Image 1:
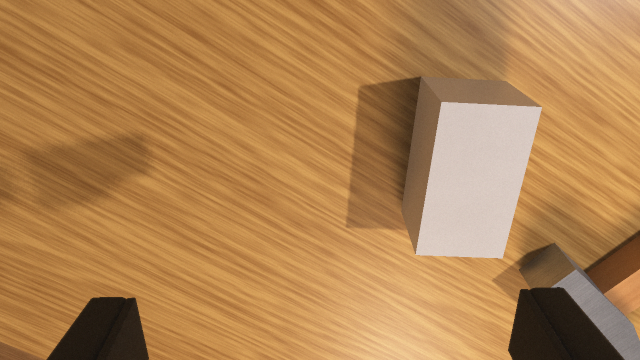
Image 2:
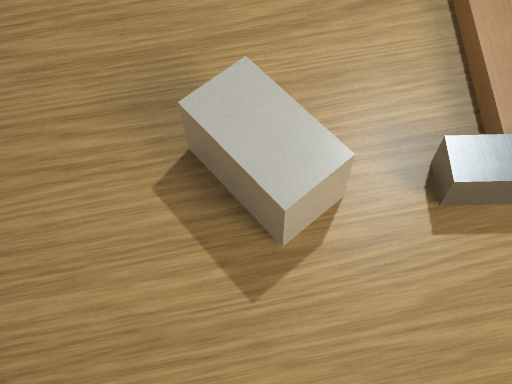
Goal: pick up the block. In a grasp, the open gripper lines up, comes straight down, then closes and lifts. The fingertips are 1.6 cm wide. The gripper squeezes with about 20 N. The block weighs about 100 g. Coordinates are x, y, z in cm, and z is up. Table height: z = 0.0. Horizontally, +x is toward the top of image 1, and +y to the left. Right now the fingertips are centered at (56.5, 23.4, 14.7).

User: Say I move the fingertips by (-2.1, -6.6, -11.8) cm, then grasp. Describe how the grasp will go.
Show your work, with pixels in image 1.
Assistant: Open fingertips: (383, 172) and (555, 169)
Their height above the table: 2.9 cm
Way in: clear.
The fingers overlap it by 1.1 cm from their tips.
Width at the pads: 4.0 cm
Once gripped, the pads press on it head-on.
Weight: about 100 g
Center of mass: (461, 166), 0.2 cm horizontally from the middle of where it's gripped
The pads can hold that.
Answer: It's held firmly, and lifts cleanly.

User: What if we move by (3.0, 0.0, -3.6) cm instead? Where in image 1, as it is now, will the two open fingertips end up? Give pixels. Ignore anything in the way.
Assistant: (168, 130) and (480, 124)

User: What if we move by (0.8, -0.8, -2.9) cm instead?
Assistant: (205, 221) and (509, 215)
